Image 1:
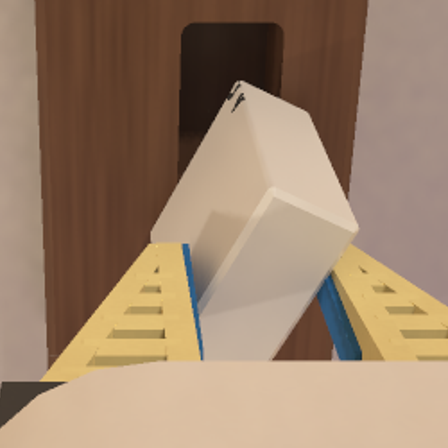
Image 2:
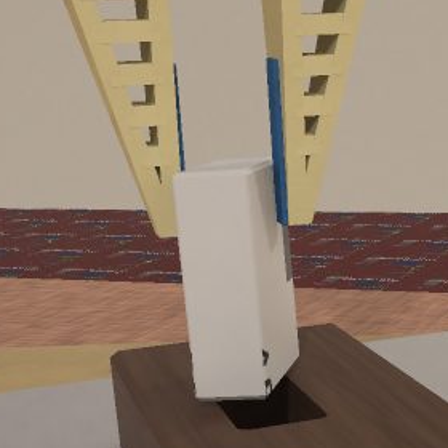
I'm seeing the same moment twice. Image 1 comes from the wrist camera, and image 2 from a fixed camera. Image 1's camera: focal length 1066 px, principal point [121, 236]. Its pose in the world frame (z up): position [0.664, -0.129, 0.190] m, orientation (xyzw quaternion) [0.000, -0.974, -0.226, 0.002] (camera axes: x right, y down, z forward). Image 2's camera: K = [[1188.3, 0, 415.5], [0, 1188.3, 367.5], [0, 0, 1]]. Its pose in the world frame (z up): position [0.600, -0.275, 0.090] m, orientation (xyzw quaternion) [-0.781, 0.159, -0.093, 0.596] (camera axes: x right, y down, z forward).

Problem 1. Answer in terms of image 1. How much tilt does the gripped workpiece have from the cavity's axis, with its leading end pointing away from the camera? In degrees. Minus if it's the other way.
-2
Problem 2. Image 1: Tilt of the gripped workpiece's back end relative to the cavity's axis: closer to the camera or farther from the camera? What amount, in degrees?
2° farther
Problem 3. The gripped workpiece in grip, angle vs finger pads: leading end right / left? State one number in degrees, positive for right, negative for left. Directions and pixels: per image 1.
0
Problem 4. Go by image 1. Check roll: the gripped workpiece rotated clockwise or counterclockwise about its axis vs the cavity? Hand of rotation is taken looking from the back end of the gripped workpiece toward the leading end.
Clockwise
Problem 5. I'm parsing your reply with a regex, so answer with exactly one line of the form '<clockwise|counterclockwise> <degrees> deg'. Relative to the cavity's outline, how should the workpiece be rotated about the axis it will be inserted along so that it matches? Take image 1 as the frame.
counterclockwise 26 deg
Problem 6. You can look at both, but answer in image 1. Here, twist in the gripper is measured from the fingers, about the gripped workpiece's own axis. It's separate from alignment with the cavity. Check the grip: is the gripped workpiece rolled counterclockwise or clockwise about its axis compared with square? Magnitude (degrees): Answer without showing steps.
26° clockwise
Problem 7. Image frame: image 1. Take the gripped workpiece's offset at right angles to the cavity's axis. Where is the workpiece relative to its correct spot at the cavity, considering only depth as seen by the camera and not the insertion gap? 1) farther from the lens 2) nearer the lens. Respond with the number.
1
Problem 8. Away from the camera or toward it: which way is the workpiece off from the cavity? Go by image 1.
away
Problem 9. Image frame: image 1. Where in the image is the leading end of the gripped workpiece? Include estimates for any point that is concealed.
[227, 174]
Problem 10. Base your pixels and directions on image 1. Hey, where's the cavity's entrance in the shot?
[228, 124]
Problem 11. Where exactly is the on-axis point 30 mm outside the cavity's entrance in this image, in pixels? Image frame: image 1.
[249, 200]
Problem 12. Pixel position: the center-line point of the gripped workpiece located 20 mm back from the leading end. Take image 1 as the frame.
[240, 231]
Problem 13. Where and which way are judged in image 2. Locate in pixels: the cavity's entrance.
[261, 398]
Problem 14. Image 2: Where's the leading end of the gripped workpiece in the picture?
[250, 379]
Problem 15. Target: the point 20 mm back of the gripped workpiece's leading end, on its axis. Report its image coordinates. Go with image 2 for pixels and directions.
[240, 274]
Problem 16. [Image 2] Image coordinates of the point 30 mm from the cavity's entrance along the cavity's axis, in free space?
[248, 236]
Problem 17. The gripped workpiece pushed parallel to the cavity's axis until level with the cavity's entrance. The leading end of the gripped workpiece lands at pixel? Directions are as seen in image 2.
[251, 387]
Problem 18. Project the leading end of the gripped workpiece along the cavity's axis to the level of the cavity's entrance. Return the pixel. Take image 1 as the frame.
[226, 170]
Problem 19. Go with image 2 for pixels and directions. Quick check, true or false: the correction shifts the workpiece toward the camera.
True
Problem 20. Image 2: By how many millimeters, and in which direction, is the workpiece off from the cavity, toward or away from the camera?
7.8 mm away from the camera
